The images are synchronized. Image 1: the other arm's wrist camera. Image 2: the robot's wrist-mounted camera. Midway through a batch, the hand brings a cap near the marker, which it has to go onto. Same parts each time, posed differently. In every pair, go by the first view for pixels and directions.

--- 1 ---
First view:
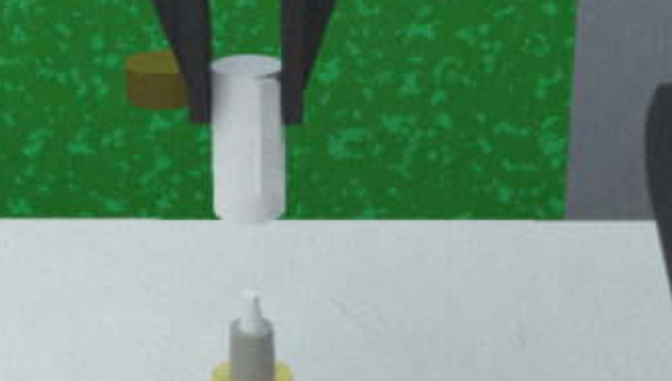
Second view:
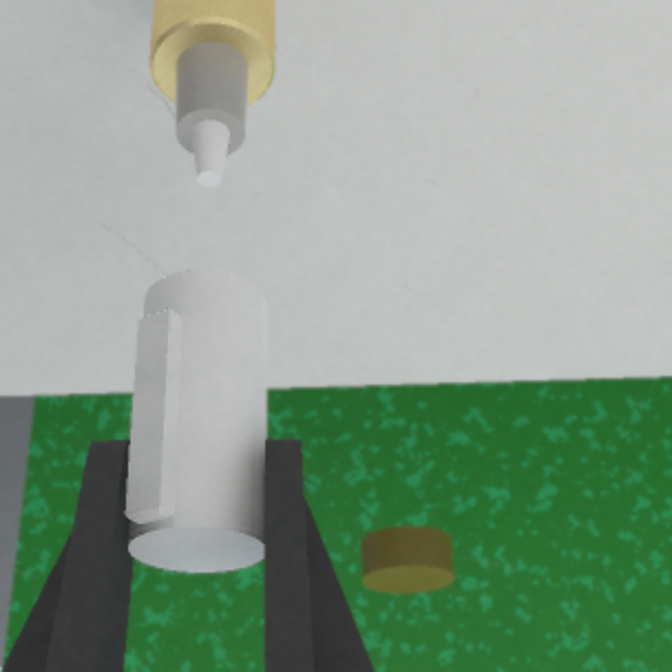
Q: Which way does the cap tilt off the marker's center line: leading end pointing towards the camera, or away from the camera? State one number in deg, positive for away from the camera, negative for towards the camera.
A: 0

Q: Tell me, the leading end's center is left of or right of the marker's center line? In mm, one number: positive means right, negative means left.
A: 0.0

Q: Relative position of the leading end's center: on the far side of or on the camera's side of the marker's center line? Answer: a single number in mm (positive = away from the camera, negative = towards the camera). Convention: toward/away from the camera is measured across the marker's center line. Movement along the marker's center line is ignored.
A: 0.0

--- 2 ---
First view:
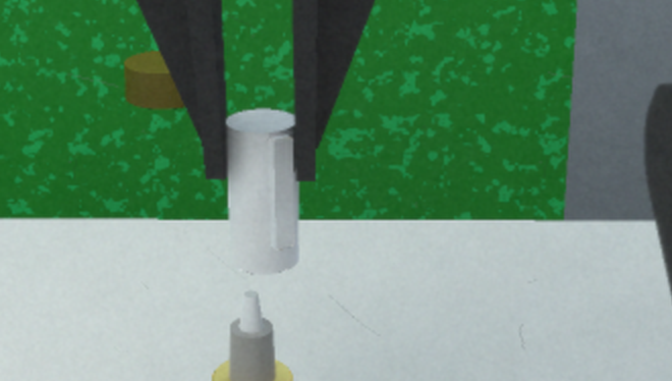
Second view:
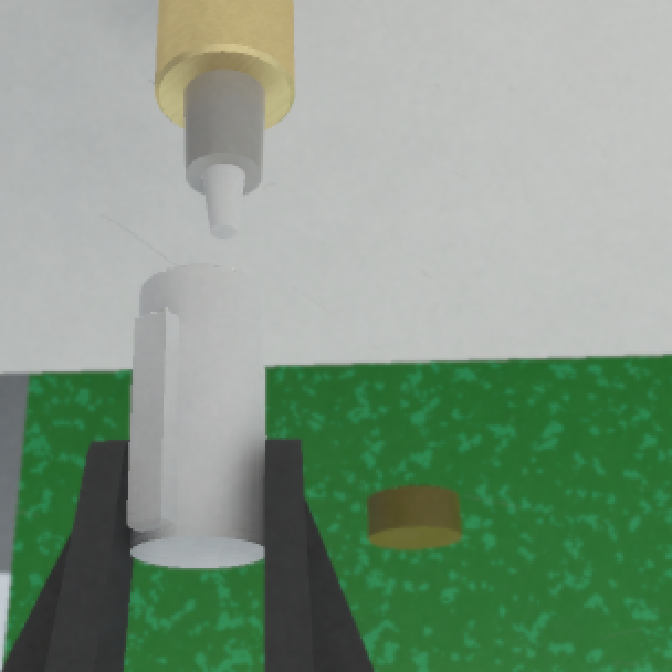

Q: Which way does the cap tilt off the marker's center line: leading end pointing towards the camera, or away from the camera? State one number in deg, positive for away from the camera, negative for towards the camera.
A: 0

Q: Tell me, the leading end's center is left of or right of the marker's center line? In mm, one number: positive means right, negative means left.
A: 3.2

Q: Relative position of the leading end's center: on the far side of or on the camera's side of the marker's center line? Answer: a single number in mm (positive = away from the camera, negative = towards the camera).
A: 4.1

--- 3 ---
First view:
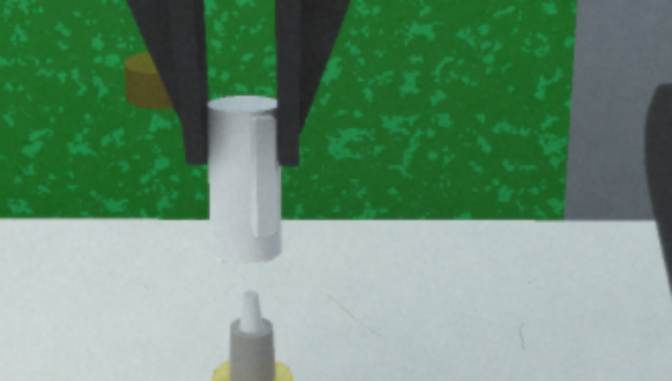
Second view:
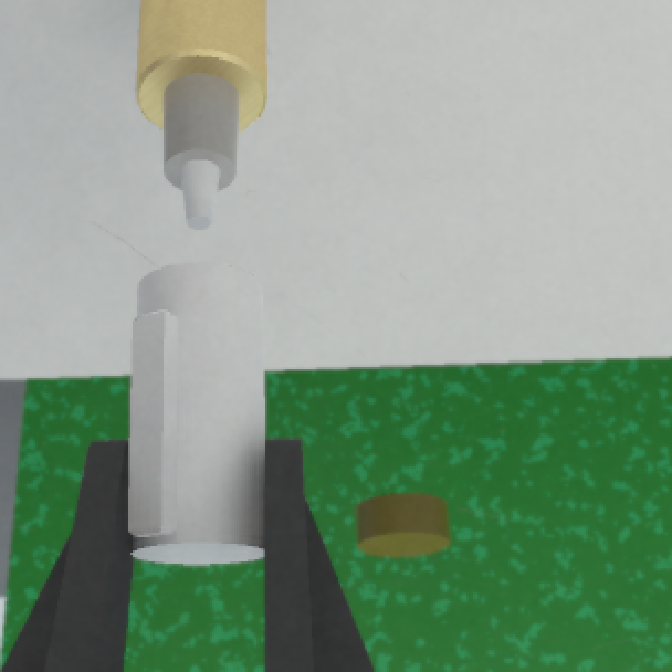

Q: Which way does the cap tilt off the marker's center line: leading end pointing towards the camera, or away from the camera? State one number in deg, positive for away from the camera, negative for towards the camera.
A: -6

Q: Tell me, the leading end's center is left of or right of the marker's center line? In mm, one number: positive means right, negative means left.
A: -0.9

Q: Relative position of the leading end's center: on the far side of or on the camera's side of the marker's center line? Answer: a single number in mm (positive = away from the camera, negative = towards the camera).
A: -3.5

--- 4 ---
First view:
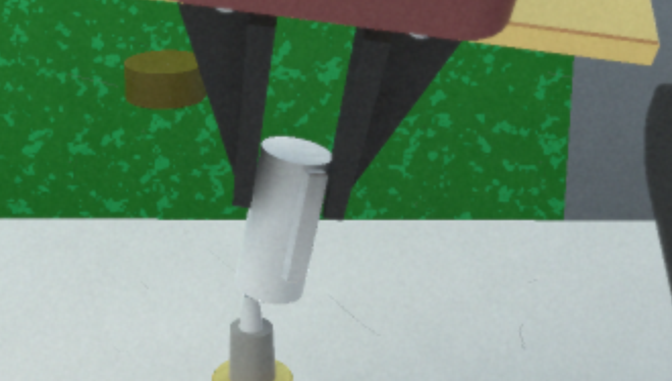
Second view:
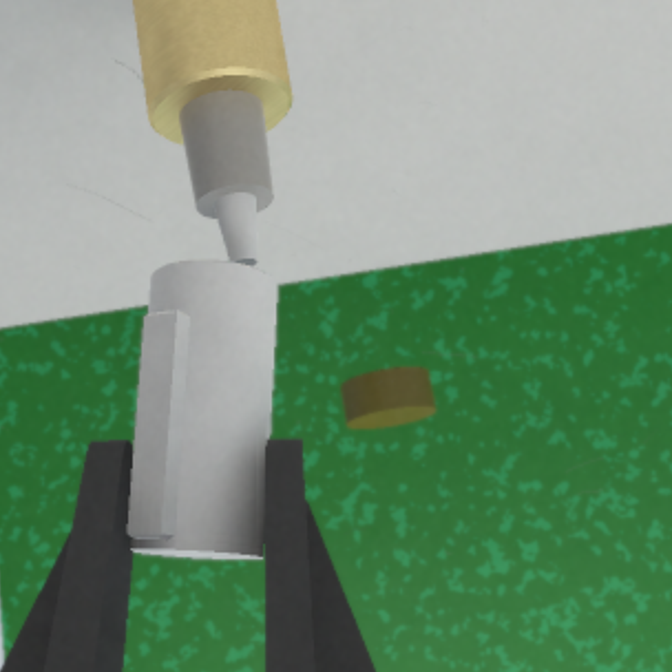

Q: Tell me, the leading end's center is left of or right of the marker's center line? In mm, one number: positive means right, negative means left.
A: 3.9

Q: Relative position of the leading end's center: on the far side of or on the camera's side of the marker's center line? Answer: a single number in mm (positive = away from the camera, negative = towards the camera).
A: -0.1

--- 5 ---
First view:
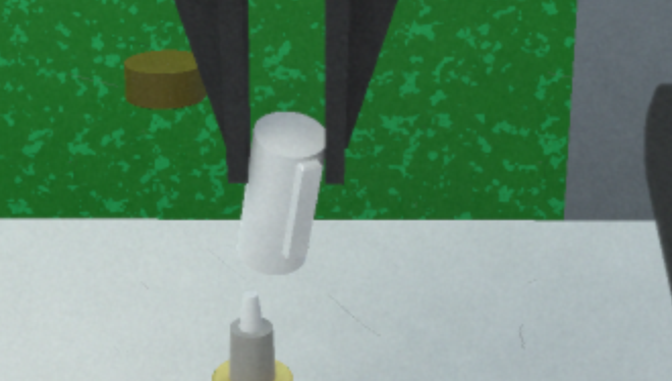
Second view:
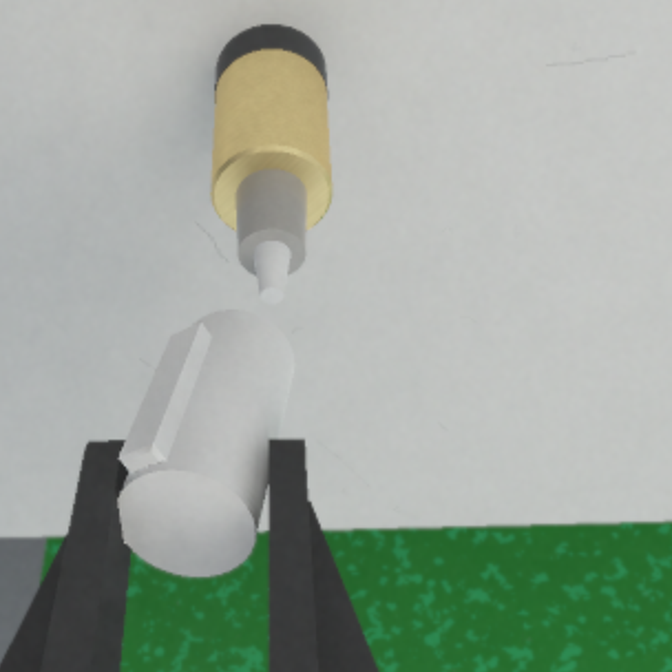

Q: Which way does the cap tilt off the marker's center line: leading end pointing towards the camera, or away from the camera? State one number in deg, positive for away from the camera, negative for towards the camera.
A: 17

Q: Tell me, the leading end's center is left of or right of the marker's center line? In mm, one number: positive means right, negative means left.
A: 4.8

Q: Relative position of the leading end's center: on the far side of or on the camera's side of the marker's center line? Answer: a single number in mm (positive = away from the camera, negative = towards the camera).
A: 1.7
